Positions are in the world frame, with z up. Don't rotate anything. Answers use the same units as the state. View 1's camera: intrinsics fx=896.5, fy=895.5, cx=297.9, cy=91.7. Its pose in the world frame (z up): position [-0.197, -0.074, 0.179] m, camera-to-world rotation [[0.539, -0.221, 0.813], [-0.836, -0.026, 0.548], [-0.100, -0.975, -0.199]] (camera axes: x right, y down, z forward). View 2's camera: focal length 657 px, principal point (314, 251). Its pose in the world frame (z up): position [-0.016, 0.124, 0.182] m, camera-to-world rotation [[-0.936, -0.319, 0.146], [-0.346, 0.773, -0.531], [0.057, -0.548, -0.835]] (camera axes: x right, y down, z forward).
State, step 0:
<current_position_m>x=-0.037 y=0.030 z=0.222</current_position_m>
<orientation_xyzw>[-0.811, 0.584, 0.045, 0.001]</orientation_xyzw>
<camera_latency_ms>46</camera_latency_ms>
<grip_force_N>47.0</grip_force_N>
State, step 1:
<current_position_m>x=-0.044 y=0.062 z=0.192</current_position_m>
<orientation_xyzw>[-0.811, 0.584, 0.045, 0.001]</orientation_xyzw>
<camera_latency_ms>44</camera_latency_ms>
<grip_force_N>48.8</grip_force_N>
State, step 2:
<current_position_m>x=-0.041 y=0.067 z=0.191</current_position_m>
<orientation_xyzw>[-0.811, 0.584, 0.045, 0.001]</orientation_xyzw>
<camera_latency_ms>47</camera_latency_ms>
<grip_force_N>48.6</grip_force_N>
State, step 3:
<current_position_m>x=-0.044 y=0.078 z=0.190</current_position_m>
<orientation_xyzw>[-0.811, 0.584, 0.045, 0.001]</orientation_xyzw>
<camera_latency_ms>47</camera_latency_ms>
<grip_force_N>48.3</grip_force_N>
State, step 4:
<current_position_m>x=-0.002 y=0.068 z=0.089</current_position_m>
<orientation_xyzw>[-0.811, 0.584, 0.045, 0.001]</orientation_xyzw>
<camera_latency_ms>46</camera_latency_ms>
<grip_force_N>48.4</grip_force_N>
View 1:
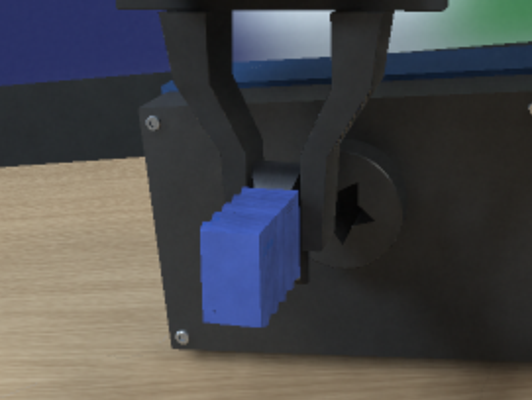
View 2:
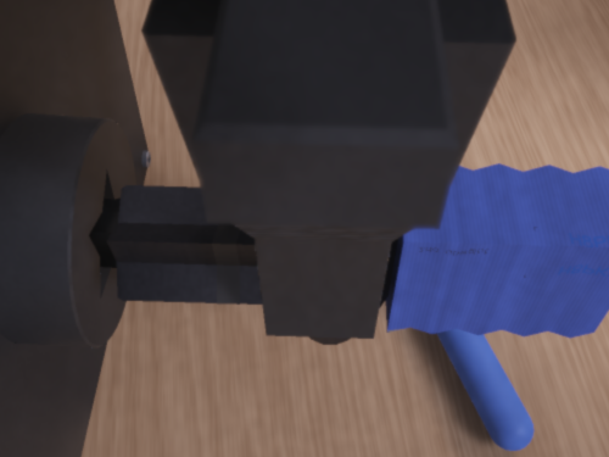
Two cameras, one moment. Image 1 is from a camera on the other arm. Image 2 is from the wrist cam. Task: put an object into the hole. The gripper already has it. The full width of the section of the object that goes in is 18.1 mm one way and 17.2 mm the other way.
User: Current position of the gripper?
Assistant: x=-0.002 y=0.068 z=0.089

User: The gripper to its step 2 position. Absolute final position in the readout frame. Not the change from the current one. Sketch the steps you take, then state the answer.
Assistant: Now at x=-0.002 y=0.068 z=0.089
Move by x=-0.039 y=-0.001 z=0.102
x: -0.002 - 0.039 = -0.041
y: 0.068 - 0.001 = 0.067
z: 0.089 + 0.102 = 0.191
Final answer: x=-0.041 y=0.067 z=0.191

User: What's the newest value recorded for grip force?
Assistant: 48.4 N
